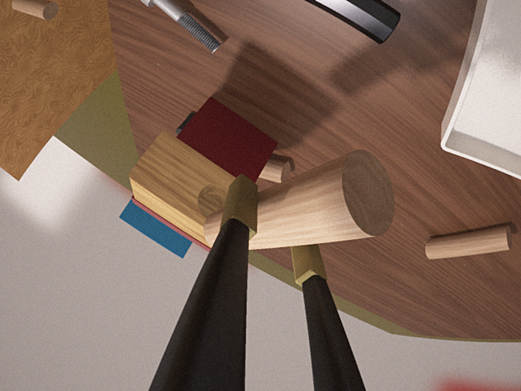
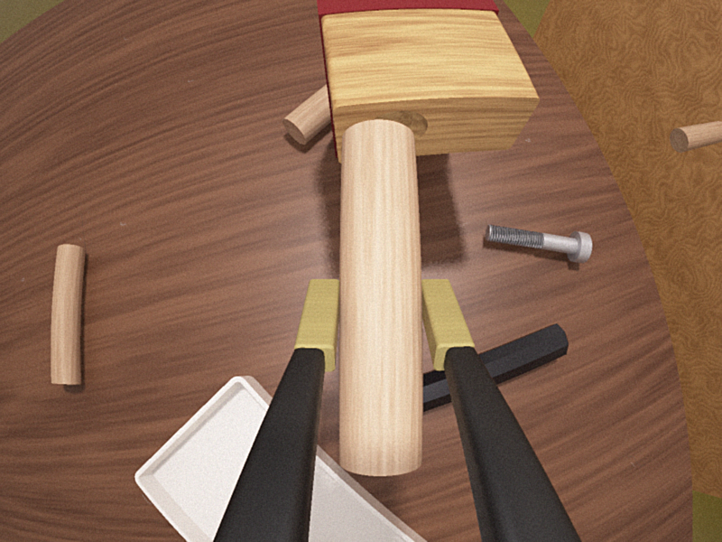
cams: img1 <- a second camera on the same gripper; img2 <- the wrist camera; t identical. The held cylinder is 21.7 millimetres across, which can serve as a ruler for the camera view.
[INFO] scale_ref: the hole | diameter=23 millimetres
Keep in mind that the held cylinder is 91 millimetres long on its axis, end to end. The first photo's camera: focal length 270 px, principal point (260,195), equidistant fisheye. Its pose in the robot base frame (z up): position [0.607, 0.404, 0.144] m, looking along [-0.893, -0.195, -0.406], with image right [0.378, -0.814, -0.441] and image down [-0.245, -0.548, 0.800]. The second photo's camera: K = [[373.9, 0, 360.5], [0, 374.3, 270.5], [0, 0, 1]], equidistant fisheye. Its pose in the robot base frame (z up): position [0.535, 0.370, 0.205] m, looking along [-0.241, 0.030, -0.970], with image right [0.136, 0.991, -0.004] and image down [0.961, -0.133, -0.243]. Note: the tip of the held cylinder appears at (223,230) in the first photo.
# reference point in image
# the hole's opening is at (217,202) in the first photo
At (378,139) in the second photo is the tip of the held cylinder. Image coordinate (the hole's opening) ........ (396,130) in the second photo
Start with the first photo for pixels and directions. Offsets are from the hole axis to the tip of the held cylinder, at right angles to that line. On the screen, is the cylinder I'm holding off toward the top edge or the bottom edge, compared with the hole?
bottom
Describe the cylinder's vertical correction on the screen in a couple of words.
Move it up
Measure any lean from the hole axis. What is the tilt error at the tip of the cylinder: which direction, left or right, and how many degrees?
Left, 8°
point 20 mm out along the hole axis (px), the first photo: (226,193)
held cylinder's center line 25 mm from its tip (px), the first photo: (245,225)
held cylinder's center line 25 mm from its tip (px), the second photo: (379,217)
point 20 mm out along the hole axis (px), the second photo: (406,178)
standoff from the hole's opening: 13.8 mm
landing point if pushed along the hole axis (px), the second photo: (371,105)
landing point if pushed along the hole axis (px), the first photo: (217,233)
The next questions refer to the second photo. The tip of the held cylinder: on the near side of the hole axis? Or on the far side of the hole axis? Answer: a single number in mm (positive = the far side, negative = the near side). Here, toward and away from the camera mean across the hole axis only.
-17.1
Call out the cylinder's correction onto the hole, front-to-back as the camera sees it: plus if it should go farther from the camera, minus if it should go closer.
+17.1 mm
